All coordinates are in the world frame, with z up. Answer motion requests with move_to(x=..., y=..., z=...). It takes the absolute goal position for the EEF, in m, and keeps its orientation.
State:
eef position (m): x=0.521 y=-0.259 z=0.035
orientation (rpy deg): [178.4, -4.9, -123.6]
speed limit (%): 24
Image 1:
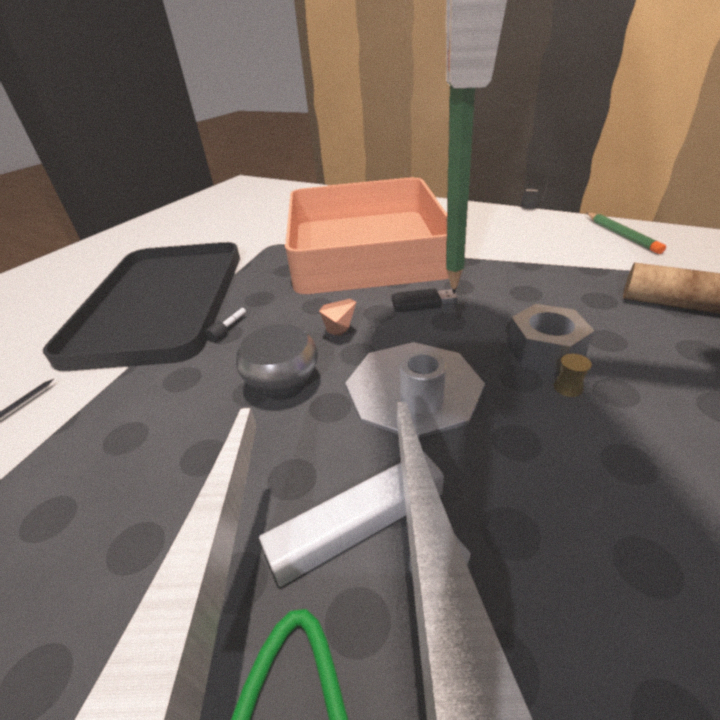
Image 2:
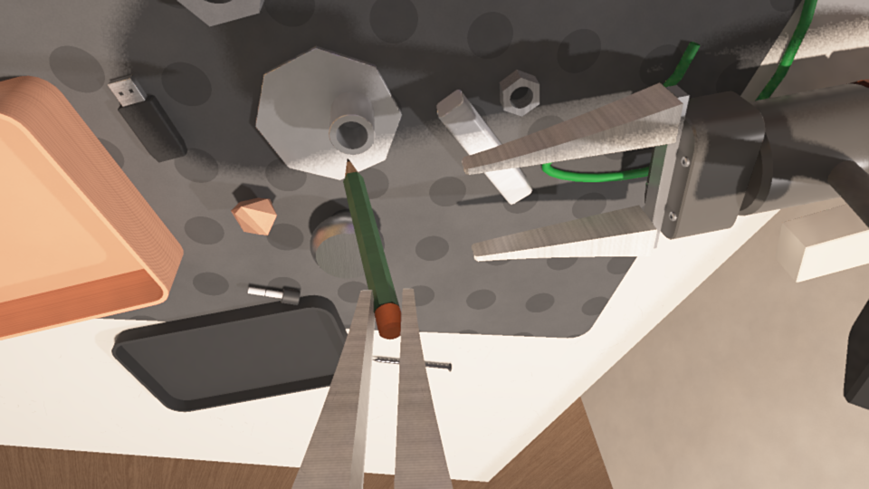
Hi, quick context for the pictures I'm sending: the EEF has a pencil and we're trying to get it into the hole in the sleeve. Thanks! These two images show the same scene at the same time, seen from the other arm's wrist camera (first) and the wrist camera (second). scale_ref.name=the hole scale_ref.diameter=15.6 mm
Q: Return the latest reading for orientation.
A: [178.4, -4.9, -123.6]
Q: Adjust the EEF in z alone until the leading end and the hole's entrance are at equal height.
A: move_to(x=0.521, y=-0.259, z=-0.005)
